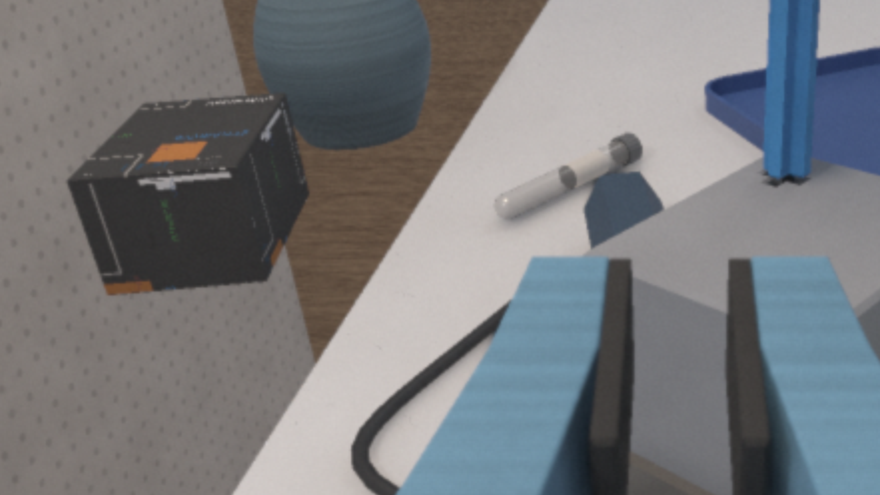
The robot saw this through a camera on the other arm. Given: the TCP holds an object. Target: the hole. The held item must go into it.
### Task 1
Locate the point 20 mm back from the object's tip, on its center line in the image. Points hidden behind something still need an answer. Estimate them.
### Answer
[790, 90]
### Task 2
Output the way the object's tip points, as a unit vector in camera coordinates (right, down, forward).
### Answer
[-0.01, 0.93, 0.37]
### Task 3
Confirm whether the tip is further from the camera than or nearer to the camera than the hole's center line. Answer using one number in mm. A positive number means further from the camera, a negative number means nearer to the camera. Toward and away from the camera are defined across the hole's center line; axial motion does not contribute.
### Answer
0
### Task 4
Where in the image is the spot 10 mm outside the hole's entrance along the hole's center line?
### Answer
[783, 137]
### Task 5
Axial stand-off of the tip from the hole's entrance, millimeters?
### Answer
1 mm
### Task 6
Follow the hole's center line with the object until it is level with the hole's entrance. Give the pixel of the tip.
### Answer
[786, 176]
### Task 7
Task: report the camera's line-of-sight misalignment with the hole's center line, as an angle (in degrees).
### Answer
66
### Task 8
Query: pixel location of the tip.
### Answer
[786, 173]
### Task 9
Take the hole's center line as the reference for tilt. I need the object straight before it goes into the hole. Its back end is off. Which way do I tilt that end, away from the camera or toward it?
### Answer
Toward the camera.
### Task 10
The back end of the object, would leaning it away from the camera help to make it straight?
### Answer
No
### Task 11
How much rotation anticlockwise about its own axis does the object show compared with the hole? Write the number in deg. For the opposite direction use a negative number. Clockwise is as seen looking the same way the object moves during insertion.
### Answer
4
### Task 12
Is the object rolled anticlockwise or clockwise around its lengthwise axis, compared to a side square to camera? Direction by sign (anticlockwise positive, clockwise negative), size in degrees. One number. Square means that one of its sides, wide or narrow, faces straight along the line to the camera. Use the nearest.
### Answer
-30
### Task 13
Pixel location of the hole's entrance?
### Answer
[783, 175]
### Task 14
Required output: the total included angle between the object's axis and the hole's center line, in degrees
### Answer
8
